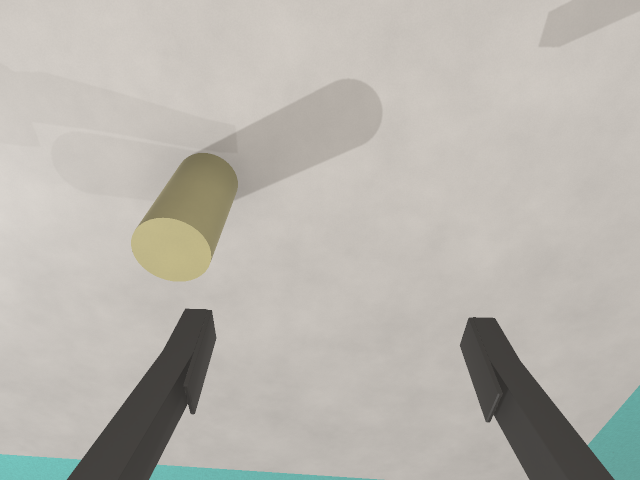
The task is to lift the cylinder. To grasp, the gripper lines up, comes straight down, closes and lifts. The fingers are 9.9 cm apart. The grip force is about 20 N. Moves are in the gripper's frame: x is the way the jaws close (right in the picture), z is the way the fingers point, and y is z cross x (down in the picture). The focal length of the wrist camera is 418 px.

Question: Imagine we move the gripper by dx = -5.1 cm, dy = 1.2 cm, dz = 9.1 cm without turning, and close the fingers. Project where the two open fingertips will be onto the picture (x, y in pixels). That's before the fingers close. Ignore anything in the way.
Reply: [163, 222] and [330, 227]

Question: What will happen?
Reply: A finger hits the cylinder on the way in.

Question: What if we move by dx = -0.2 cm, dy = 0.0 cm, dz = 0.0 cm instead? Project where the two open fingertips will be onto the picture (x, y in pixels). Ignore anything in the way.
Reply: [209, 323] and [458, 331]

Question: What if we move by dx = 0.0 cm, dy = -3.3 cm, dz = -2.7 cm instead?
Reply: [182, 311] and [512, 321]
